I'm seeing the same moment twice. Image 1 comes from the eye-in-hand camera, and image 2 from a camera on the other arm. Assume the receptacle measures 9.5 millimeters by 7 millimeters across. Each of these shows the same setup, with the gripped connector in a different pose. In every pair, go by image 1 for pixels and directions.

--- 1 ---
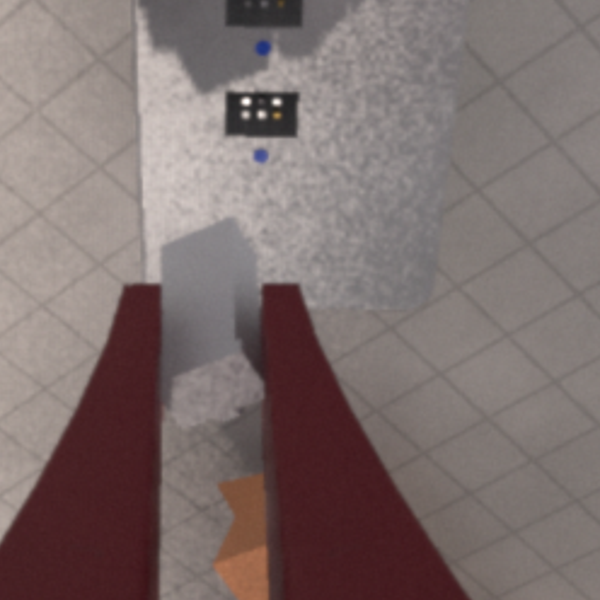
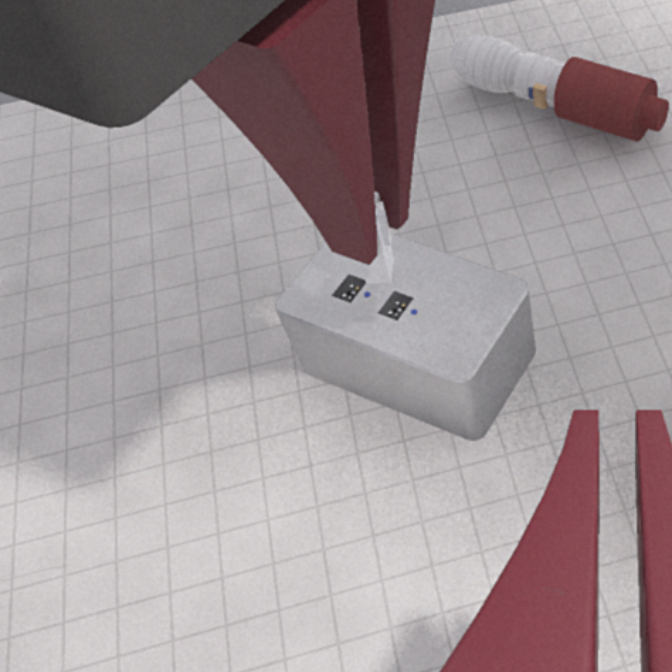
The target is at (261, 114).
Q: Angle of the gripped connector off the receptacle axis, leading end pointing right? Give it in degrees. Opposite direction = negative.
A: -3
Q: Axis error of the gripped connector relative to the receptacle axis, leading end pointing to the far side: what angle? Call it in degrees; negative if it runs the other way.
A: 0

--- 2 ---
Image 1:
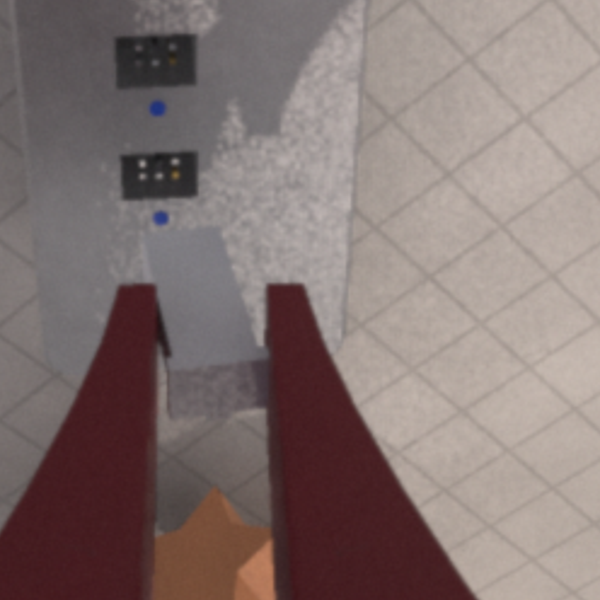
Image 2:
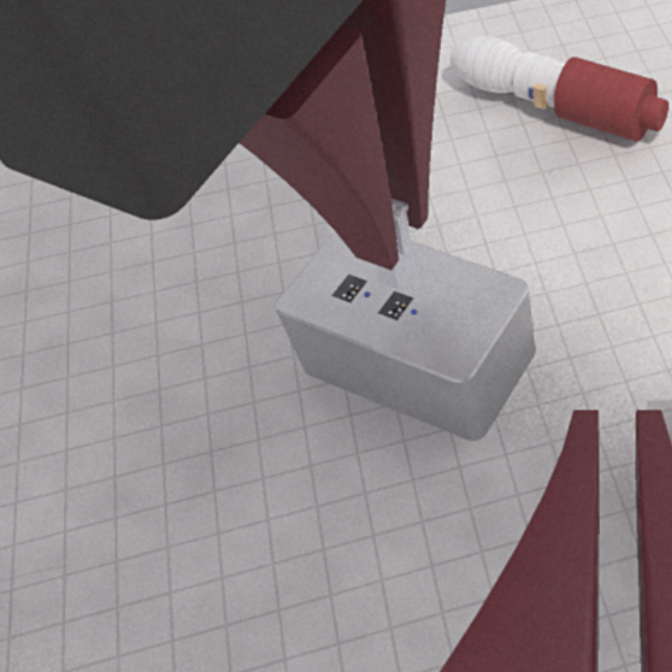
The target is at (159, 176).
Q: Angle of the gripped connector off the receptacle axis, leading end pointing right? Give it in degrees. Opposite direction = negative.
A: -6

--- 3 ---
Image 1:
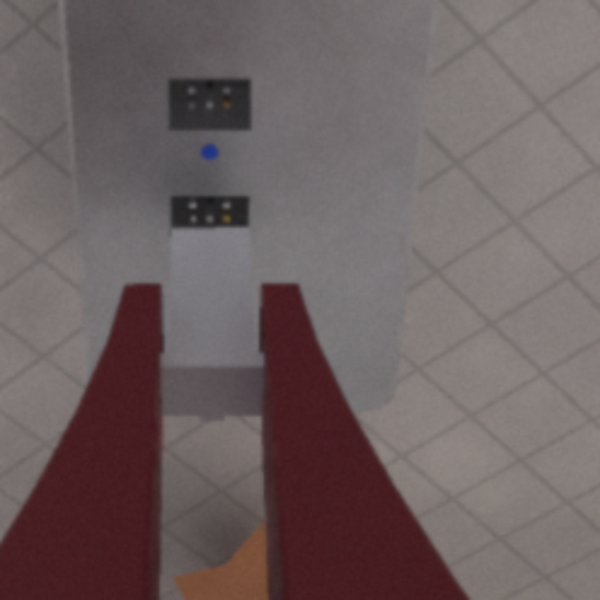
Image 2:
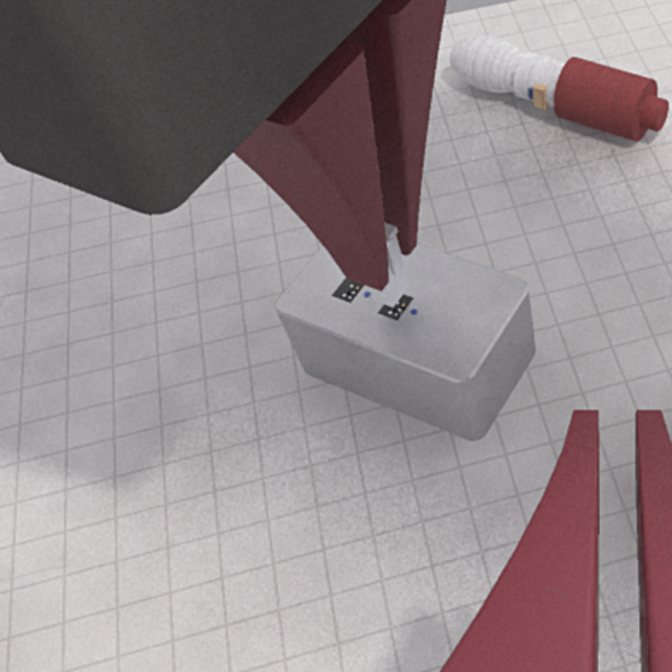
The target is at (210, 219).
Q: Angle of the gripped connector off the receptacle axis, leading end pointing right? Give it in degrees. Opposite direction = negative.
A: 0
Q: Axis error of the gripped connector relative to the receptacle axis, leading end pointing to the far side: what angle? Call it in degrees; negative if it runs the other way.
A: 0

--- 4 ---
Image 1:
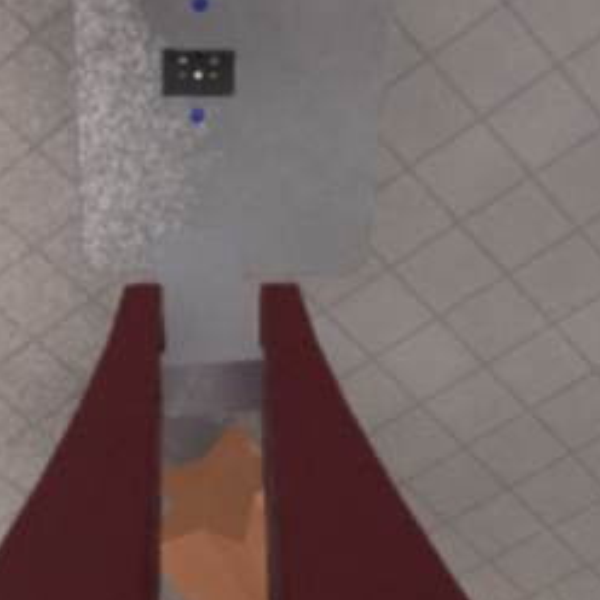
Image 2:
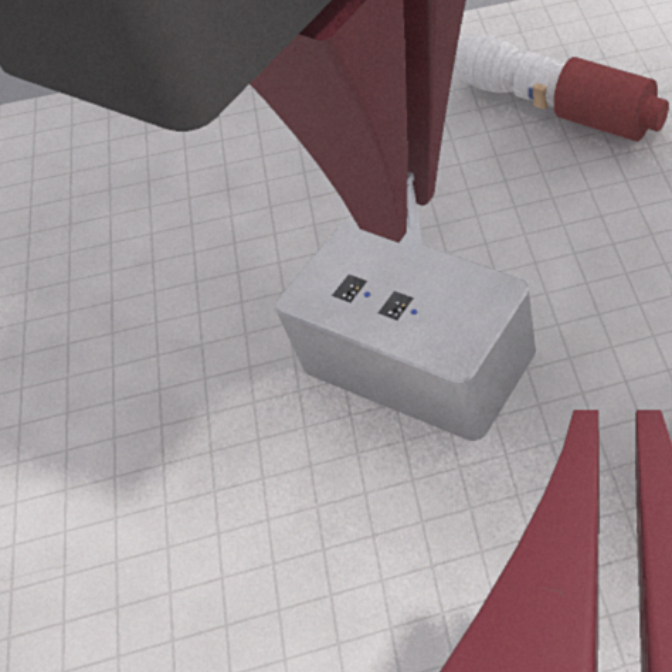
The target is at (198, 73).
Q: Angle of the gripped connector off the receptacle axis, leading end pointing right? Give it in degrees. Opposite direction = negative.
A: -4
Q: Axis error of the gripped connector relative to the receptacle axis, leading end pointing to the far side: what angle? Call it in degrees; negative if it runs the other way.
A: 0

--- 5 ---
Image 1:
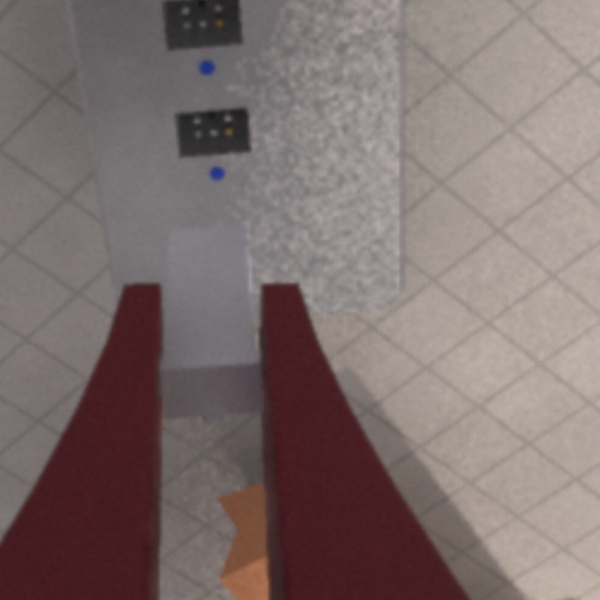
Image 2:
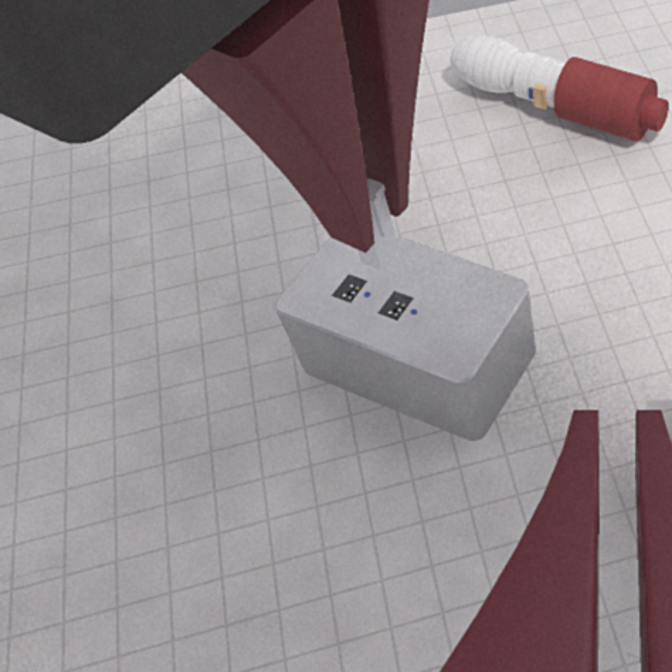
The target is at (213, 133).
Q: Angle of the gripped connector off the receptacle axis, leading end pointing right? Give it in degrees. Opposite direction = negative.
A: 1
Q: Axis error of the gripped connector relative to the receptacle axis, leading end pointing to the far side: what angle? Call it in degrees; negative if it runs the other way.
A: 0

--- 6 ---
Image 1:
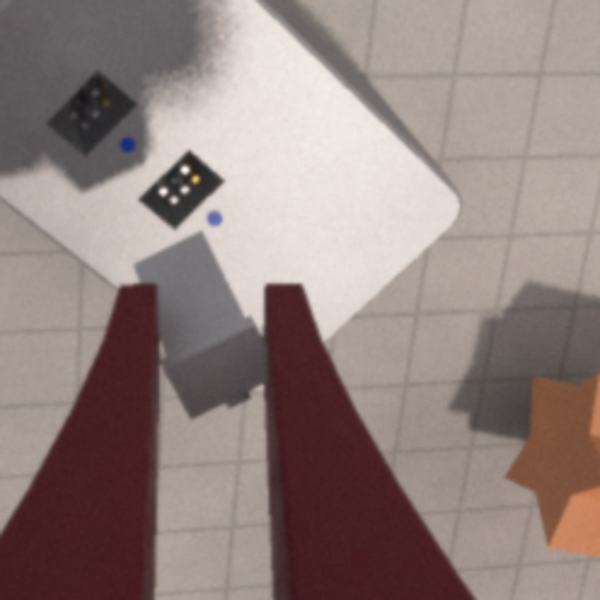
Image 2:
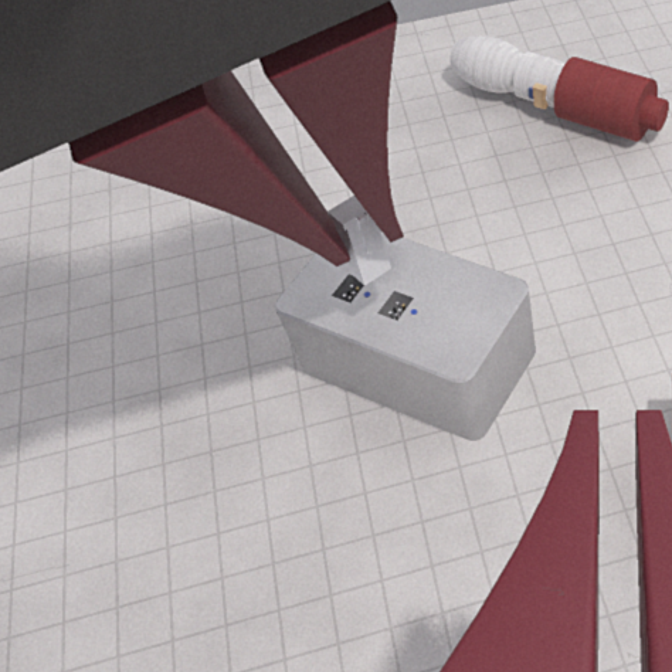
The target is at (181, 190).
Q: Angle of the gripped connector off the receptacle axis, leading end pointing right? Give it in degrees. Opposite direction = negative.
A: -1
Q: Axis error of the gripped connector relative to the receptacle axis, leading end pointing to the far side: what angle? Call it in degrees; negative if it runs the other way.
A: 2
